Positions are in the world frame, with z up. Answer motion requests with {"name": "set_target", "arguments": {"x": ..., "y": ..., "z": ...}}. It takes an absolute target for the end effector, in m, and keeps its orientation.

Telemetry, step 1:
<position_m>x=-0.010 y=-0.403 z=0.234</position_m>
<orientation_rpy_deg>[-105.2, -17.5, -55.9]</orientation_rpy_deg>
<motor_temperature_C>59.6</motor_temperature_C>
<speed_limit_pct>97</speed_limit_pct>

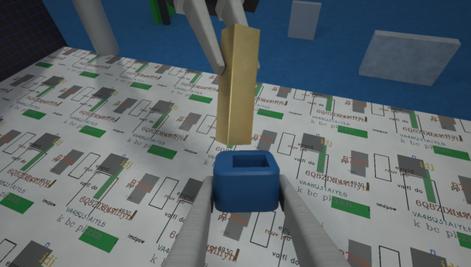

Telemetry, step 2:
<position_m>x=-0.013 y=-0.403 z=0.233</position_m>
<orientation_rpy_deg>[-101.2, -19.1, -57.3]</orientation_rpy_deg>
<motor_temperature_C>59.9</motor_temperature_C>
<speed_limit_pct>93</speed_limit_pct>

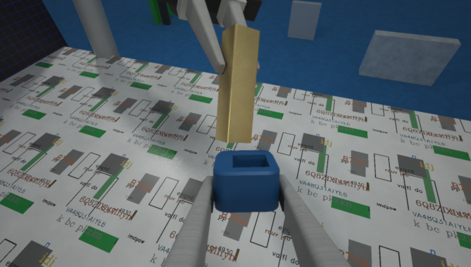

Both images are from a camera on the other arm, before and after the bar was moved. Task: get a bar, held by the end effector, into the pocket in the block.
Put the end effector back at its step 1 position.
{"name": "set_target", "arguments": {"x": -0.010, "y": -0.403, "z": 0.234}}

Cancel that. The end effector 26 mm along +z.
{"name": "set_target", "arguments": {"x": -0.013, "y": -0.403, "z": 0.259}}
